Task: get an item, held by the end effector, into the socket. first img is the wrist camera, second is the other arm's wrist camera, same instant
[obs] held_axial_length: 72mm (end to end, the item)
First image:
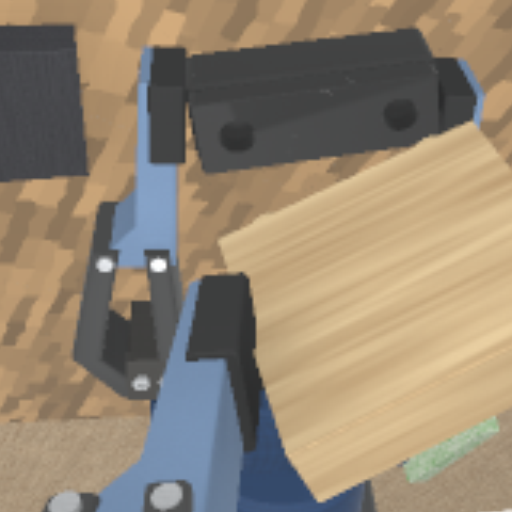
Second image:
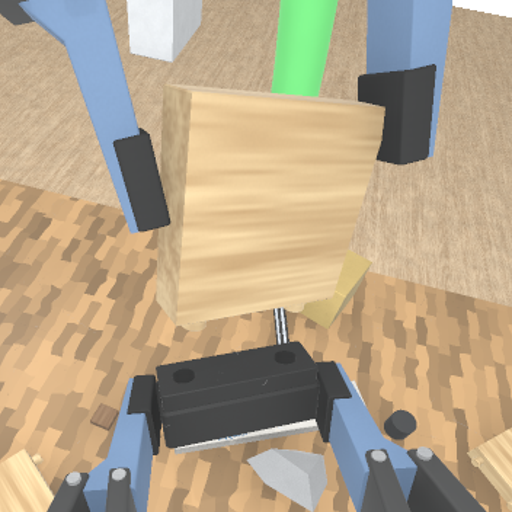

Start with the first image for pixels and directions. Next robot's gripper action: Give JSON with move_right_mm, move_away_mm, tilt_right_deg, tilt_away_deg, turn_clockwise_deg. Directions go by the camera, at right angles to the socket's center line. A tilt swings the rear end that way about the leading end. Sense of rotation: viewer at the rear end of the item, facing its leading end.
{"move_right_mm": -3.4, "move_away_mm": -4.3, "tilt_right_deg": -9, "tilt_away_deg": -4, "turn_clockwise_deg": 15}
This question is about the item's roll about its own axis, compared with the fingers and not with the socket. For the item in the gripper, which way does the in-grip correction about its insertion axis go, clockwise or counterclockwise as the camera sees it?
clockwise
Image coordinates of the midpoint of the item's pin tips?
[348, 187]
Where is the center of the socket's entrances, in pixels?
[319, 125]
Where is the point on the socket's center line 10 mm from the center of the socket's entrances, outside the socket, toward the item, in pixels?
[324, 144]
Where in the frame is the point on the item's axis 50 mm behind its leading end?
[420, 323]
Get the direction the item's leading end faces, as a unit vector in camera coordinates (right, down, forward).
[-0.33, -0.57, 0.76]
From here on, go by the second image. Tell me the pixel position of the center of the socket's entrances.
[235, 366]
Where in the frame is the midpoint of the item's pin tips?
[245, 316]
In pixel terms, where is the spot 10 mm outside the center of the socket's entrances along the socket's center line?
[234, 346]
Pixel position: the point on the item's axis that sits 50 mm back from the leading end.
[270, 178]
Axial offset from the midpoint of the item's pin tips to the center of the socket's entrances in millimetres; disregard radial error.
26 mm
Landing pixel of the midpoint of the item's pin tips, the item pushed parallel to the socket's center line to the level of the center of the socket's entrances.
[246, 370]
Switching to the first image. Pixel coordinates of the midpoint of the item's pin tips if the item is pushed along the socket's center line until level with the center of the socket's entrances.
[335, 136]
